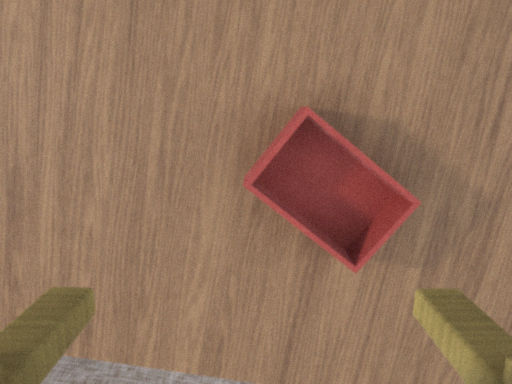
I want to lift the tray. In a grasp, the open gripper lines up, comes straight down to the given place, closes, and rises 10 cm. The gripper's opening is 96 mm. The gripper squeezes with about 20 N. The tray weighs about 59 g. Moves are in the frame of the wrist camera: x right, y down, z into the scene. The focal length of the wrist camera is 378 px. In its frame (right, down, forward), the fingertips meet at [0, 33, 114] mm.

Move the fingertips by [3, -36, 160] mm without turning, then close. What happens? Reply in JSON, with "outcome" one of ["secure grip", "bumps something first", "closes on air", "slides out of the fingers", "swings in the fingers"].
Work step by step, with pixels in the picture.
Open fingertips: [193, 187] and [326, 188]
Their height above the table: 28 mm
Way in: clear.
The fingers overlap it by 8 mm from their tips.
Width at the pads: 14 mm
Once gripped, the pads press on it about 20° from head-on.
Weight: about 59 g
Center of mass: [327, 187], 56 mm horizontally from the middle of where it's gripped
The pads can hold that.
Answer: {"outcome": "secure grip"}
